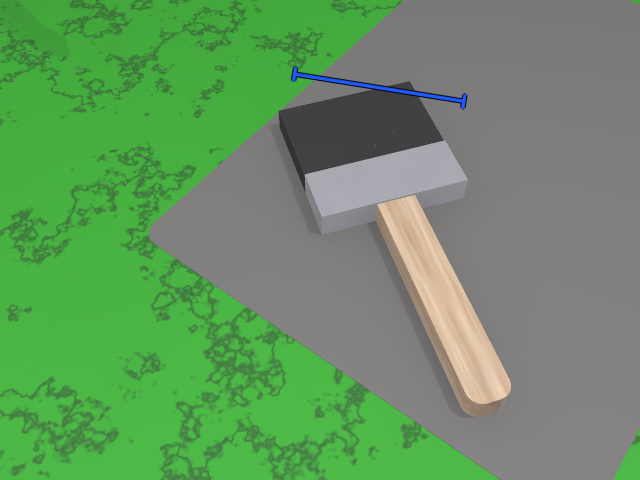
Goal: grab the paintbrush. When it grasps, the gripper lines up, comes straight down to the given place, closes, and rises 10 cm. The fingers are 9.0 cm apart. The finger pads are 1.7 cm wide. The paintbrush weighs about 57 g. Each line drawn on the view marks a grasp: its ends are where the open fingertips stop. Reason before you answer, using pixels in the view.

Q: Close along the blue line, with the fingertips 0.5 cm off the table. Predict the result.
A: Open fingertips: [294, 74] and [463, 101]
Way in: clear.
The fingers overlap it by 0.7 cm from their tips.
They meet a corner or a slope.
That's too steep for friction to hold.
Answer: It slips out as the fingers close.
